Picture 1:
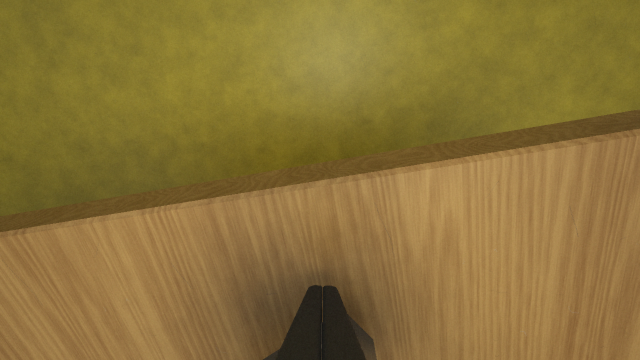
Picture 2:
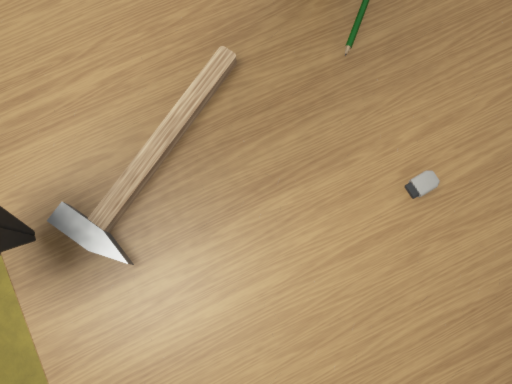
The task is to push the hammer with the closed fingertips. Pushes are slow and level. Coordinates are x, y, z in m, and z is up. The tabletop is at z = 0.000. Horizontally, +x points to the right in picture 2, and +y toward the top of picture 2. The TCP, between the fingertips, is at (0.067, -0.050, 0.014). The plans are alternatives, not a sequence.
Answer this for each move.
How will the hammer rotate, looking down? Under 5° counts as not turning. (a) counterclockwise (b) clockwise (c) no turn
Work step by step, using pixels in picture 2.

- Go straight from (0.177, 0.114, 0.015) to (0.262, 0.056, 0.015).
Center of mass: (99, 218)
Path: (146, 89) to (222, 139)
Looking along the push, its line passes 0.143 m left of the center of mass.
Pushing on the left turns it clockwise.
Answer: b

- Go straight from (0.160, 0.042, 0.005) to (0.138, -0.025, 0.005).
Center of mass: (99, 218)
Path: (129, 154) to (105, 213)
Looking along the push, its line passes 0.001 m left of the center of mass.
The fingertip meets that side 74° from head-on, so it slides along it, and the force ends up left of the center of mass.
That turns it clockwise.
Answer: b

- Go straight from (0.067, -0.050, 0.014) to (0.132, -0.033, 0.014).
Center of mass: (99, 218)
Path: (31, 236) to (95, 220)
Looking along the push, its line passes 0.001 m right of the center of mass.
The fingertip meets that side 41° from head-on, so it slides along it, and the force ends up left of the center of mass.
That turns it clockwise.
Answer: b

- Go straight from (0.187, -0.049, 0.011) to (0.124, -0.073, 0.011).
Center of mass: (99, 218)
Path: (148, 236) to (86, 260)
Looking along the push, its line passes 0.036 m left of the center of mass.
Pushing on the left turns it clockwise.
Answer: b

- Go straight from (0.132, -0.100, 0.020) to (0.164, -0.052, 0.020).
Center of mass: (99, 218)
Path: (88, 286) to (124, 237)
Looking along the push, its line passes 0.036 m right of the center of mass.
Pushing on the right turns it counterclockwise.
Answer: a

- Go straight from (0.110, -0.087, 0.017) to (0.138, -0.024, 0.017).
Center of mass: (99, 218)
Path: (68, 272) to (101, 211)
The line of the push goes through the center of mass.
That leaves almost no lever to turn it.
Answer: c
